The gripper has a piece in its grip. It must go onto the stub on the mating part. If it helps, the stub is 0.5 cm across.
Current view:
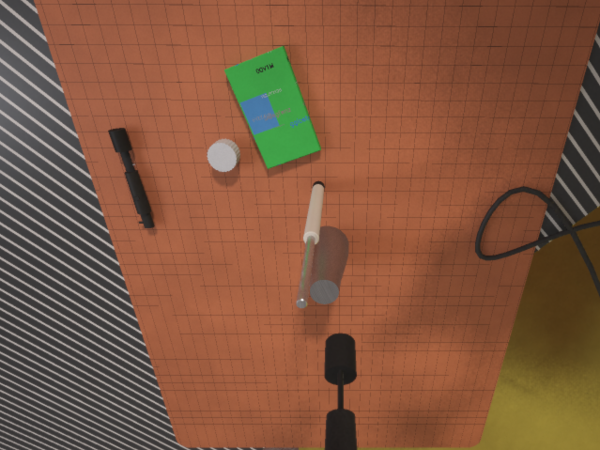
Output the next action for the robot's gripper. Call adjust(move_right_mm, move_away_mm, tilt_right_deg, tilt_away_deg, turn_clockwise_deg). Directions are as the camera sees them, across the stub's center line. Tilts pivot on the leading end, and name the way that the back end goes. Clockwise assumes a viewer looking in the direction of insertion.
adjust(-17.1, 2.4, -1, -9, 0)
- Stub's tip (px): [301, 304]
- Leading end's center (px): [340, 342]
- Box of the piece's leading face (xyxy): [325, 332, 355, 352]
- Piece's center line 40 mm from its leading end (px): [340, 443]
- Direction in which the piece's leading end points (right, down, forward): [-0.01, -0.63, 0.77]
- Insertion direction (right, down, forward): [0.00, -0.51, 0.86]
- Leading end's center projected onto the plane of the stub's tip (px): [340, 302]
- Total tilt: 8.7°
